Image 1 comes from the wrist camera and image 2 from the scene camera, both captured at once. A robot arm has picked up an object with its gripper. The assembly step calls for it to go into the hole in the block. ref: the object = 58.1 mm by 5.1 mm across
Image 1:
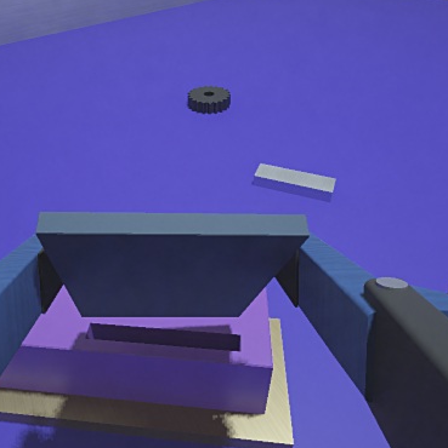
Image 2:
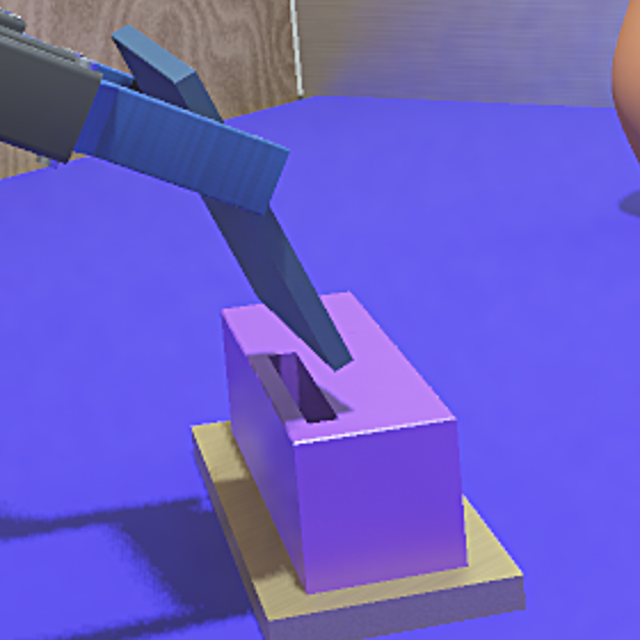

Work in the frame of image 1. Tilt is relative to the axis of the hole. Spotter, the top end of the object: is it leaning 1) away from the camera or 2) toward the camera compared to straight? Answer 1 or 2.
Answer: 2
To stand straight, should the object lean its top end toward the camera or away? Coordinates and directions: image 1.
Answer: away
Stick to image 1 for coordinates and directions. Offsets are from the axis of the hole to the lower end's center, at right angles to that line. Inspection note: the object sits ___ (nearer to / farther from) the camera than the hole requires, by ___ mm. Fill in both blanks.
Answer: Farther from, 1.7 mm
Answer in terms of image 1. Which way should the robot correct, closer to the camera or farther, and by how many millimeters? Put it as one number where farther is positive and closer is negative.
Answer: -1.7 mm
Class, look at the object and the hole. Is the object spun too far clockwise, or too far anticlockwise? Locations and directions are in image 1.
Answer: anticlockwise
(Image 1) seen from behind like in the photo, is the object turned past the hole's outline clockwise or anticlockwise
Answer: anticlockwise
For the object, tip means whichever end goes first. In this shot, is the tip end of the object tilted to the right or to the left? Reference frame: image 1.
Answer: It's tilted to the left.
